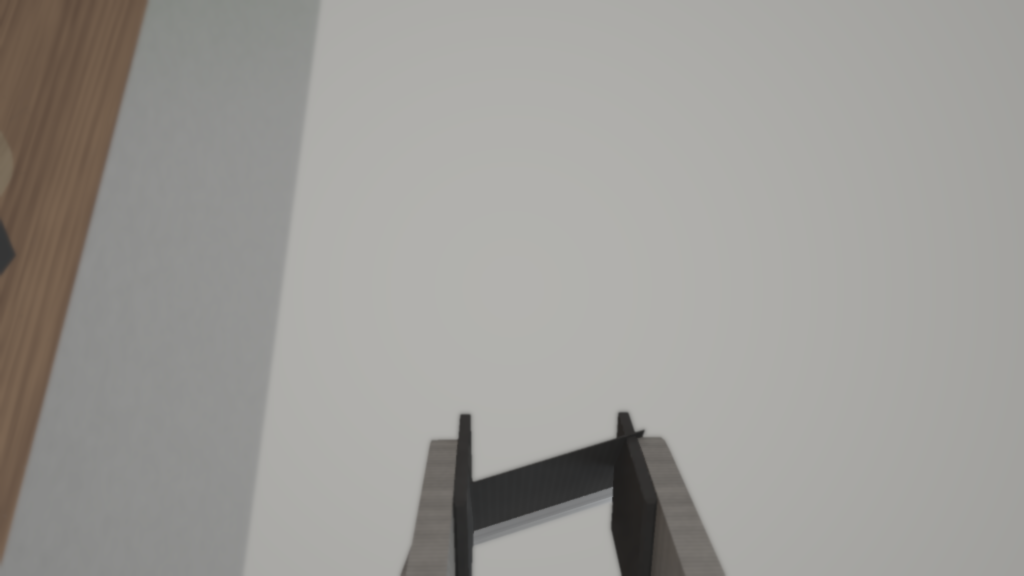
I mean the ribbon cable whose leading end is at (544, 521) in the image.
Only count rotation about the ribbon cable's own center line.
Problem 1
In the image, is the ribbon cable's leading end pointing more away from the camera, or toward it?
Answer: away
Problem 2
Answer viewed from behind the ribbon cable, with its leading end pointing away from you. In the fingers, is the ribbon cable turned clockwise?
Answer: no
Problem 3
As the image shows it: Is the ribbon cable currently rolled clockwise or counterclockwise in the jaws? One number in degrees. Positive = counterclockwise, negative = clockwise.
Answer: 17
